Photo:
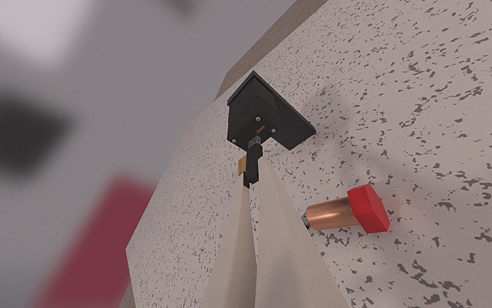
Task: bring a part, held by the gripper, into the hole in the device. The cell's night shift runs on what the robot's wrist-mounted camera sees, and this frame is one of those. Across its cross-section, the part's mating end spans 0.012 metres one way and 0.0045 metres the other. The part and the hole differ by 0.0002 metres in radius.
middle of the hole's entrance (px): (260, 129)
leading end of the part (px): (254, 139)
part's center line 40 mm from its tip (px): (254, 173)
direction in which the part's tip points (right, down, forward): [0.04, -0.74, 0.67]
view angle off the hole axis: 37.9°
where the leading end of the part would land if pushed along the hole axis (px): (254, 134)
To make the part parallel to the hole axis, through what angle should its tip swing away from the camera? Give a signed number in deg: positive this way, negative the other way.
1.5
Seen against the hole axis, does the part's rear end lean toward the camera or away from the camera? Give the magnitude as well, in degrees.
away, 1.5°
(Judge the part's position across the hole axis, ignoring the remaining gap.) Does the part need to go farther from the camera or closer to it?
Closer to the camera, by 5.8 mm.
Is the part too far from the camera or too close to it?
Too far from the camera, by 5.8 mm.
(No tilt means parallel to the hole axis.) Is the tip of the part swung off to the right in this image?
Yes.
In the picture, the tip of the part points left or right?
right
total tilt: 3.5°
